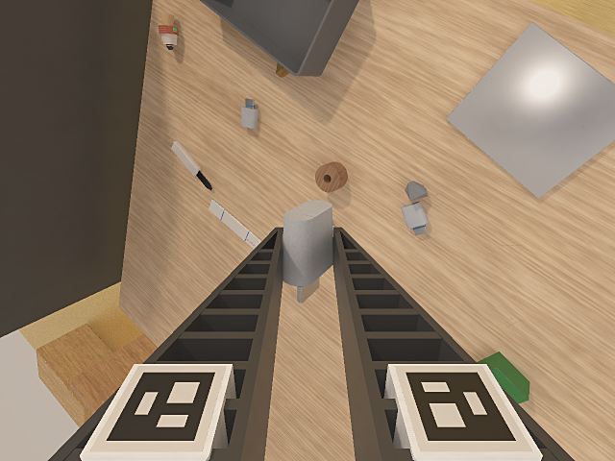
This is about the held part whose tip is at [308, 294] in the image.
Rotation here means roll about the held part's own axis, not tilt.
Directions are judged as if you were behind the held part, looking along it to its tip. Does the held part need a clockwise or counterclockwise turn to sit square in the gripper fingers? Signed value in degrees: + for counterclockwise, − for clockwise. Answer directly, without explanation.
32

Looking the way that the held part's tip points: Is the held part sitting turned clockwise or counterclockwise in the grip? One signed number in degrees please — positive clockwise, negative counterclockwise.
32

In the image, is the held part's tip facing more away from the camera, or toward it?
away

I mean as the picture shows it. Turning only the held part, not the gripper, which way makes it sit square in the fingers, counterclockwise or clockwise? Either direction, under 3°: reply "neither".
counterclockwise

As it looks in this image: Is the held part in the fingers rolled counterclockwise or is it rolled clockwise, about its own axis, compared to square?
clockwise
